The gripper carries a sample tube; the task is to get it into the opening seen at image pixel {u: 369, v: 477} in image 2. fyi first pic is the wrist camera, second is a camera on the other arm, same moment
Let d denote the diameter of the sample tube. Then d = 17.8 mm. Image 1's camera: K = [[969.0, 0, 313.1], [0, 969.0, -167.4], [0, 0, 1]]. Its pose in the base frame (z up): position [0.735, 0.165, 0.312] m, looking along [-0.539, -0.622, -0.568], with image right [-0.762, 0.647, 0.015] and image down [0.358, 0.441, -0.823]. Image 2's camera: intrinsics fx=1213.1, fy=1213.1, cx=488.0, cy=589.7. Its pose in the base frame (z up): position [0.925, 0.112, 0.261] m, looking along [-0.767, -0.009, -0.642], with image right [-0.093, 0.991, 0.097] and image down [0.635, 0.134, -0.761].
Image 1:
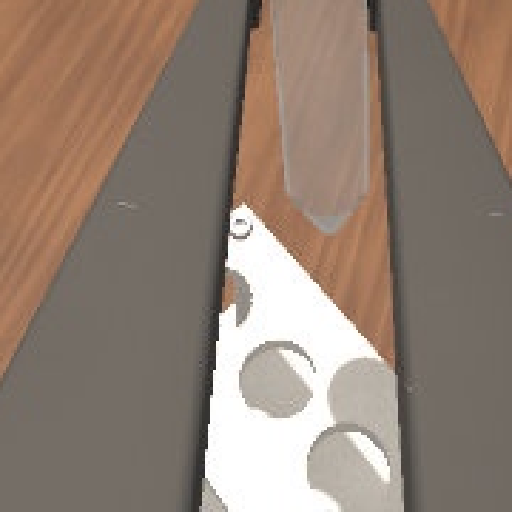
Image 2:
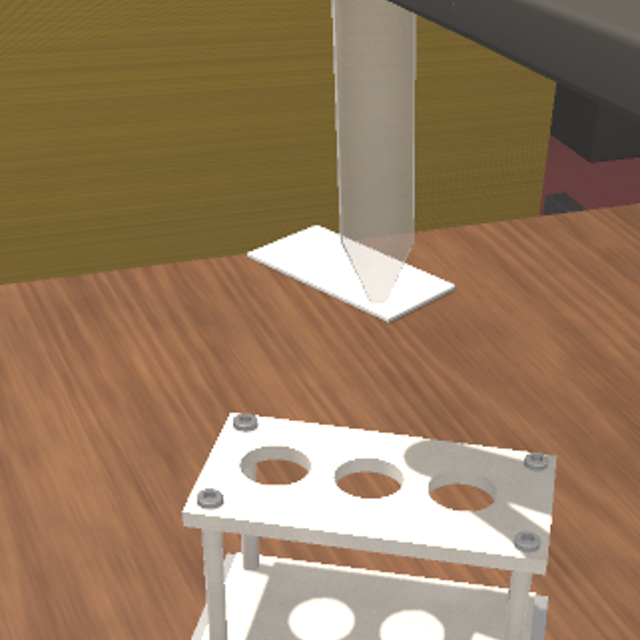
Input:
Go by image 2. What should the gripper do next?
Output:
Swing the sample tube's upper end 3° right, pivoting on its tip. Shift the sample tube 16.6 mm closer to the camera. Then slide it straight in.
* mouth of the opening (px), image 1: (277, 378)
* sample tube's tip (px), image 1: (329, 225)
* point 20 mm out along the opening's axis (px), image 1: (277, 333)
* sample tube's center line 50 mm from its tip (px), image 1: (321, 68)
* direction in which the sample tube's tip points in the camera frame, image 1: [0.04, 0.83, 0.55]
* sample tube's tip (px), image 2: (378, 300)
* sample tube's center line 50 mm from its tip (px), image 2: (375, 97)
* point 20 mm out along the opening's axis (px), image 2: (371, 412)
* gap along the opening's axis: 42.7 mm
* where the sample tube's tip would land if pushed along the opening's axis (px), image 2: (372, 442)
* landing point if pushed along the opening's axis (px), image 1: (324, 328)
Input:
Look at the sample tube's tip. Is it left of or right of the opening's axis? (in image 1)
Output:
right
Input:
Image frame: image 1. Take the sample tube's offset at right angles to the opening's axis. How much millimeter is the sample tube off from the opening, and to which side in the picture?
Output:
11.2 mm to the right
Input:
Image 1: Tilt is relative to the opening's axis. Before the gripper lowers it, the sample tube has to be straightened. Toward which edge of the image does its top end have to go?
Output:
Right
